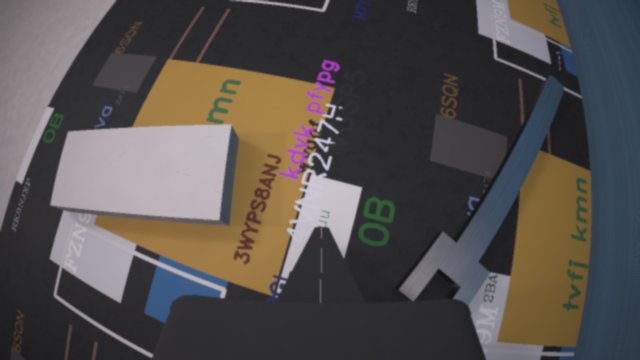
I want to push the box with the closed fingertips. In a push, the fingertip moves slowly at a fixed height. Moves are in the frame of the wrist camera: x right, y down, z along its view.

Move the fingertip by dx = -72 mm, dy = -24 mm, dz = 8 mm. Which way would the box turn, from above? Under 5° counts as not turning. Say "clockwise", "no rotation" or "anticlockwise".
no rotation
